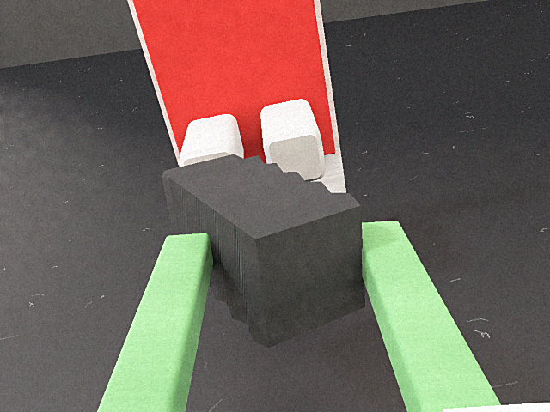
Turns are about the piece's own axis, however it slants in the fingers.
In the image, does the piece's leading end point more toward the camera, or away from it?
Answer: away
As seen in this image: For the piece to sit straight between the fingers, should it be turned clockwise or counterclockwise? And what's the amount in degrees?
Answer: clockwise, 2 degrees
